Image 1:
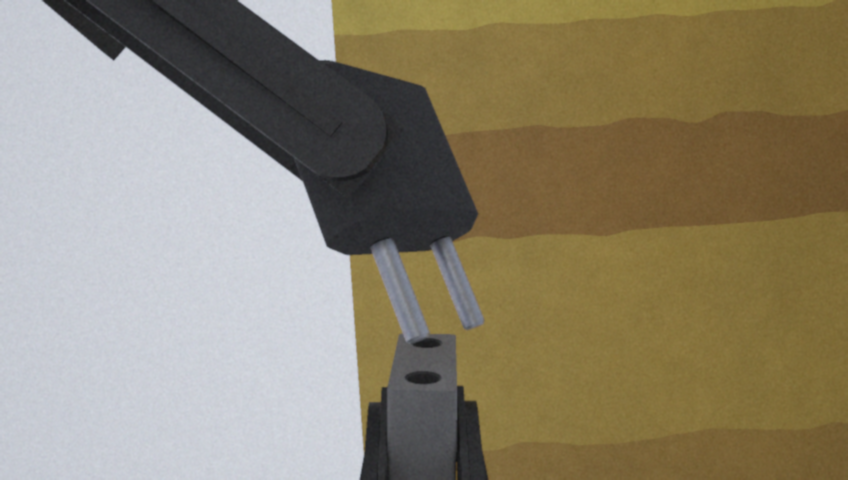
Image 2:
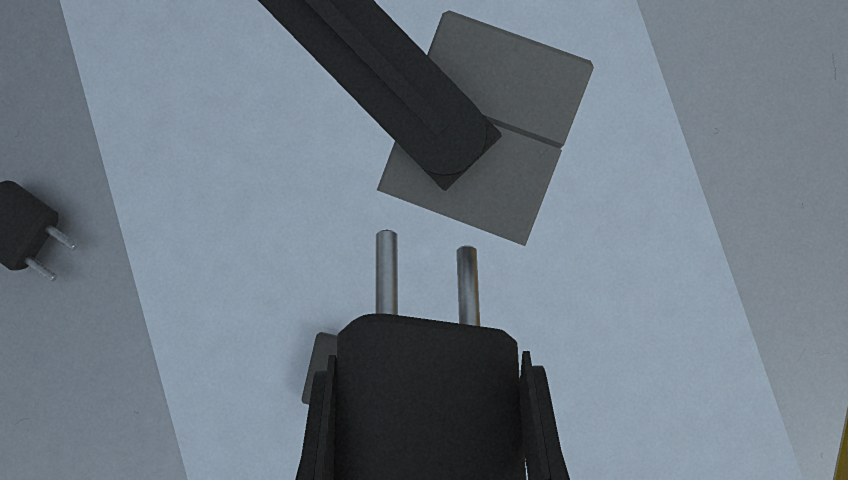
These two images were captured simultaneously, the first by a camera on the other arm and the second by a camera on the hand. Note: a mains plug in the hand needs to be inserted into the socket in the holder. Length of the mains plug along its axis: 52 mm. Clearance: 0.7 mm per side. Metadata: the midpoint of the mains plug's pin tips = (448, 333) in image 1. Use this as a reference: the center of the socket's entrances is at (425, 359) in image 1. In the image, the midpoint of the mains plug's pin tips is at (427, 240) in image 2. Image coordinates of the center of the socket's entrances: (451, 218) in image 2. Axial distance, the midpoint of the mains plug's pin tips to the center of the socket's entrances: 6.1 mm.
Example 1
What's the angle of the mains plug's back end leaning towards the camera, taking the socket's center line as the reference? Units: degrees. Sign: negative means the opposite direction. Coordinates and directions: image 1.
-24
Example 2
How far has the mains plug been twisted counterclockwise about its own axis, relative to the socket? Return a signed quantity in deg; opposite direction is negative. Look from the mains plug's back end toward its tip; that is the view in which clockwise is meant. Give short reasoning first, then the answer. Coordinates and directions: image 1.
Across its tip, its midline runs from (440, 337) to (457, 329)
Matched to the socket, that would run from (438, 337) to (459, 328)
So it's rolled about 30° clockwise
Answer: -30
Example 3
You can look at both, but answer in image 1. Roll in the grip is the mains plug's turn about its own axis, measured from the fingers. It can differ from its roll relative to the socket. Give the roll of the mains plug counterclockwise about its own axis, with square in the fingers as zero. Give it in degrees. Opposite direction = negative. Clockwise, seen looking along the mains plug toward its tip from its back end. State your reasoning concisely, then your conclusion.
Across its tip, its midline runs from (440, 337) to (457, 329)
Square in the fingers, that would run from (438, 337) to (459, 328)
So it's rolled about 30° clockwise
Answer: -30
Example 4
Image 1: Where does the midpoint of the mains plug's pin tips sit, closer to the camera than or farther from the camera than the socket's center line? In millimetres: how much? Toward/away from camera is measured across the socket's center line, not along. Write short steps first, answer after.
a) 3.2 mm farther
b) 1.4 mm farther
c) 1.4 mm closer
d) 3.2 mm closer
Image 1: tip at (448, 333), socket at (425, 359)
Image 2: tip at (427, 240), socket at (451, 218)
Let g be the gap along the axis, d the offset away from image 1's camera, and s the offset to the right in image 1
s ≈ 4.3 mm
In image 1 it looks 4.6 mm out along the axis: 0.94 g + 0.33 d - 0.01 s = 4.6
In image 2 it looks -2.9 mm across the axis (right is positive): 1.0 d + 0.06 s = -2.9
Solving: g = 6.0 mm, d = -3.2 mm
Answer: d
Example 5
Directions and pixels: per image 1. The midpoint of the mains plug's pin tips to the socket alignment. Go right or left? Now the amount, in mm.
left, 4.3 mm
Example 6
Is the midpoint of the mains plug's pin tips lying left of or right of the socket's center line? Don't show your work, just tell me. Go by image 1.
right
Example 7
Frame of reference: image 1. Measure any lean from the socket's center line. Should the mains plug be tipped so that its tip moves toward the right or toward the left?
Its tip should move toward the left.
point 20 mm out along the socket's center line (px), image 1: (425, 253)
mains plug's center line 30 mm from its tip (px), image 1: (390, 185)
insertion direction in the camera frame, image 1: [-0.01, 0.98, 0.18]
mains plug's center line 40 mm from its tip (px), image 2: (432, 440)
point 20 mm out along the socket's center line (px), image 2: (416, 311)
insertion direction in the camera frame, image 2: [0.35, -0.93, -0.04]
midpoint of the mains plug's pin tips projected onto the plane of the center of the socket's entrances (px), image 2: (438, 213)
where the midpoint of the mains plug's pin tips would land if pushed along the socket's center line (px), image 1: (448, 365)
